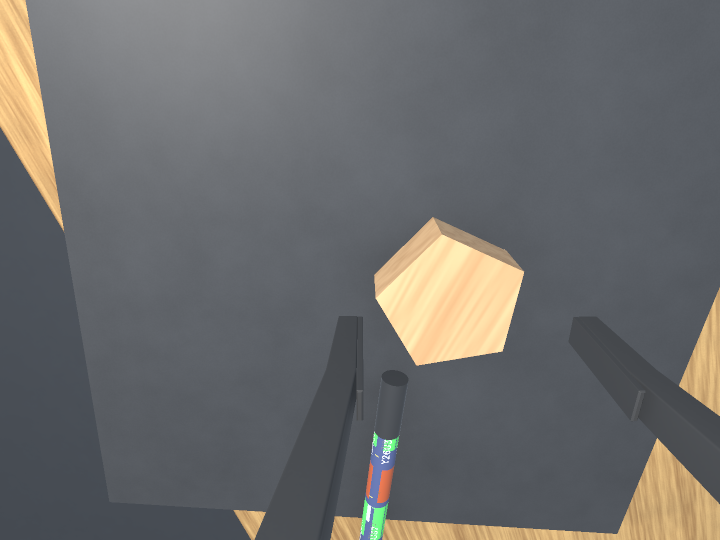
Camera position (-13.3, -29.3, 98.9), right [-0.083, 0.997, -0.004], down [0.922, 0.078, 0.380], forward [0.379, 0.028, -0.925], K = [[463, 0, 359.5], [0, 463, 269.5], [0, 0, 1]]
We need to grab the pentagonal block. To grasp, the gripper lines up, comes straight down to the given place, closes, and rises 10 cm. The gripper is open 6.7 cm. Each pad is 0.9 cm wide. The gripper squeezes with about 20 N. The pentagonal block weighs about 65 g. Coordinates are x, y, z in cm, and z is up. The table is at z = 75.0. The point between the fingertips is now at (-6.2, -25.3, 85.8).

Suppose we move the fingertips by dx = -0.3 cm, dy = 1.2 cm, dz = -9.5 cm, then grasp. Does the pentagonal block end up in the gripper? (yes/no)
no

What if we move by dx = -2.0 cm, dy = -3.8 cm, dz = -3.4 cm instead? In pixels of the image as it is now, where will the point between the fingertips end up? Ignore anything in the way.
(356, 230)

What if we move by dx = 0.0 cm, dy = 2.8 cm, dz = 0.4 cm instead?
(555, 342)

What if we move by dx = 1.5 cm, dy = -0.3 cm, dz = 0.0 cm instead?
(450, 367)

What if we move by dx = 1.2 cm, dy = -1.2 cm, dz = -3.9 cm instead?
(413, 304)
